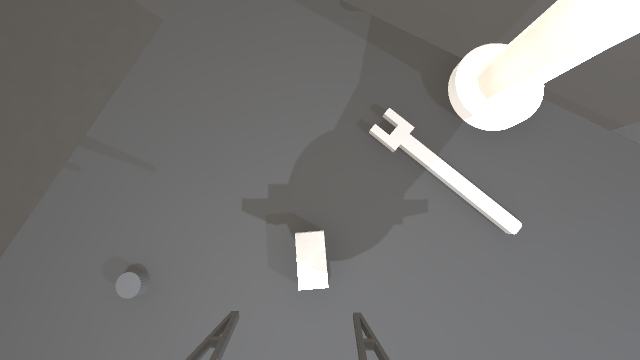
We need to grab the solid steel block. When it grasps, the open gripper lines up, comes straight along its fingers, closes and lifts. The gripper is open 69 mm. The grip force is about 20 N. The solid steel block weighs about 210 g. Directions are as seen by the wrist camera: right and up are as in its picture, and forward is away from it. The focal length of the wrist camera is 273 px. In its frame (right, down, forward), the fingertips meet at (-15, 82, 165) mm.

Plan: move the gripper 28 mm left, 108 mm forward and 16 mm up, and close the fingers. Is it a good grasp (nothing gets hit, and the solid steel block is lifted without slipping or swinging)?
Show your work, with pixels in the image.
Open fingertips: (243, 245) and (311, 245)
Their height above the table: 5 mm
Way in: a finger hits the solid steel block at (314, 255).
Answer: No.

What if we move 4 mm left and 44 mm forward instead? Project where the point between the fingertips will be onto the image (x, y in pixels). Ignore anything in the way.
(295, 286)

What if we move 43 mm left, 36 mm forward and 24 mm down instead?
(241, 323)

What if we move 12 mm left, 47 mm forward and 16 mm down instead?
(285, 305)

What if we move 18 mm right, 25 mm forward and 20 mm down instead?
(325, 326)

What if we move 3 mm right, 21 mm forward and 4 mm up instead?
(303, 293)

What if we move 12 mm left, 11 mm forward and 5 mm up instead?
(278, 299)
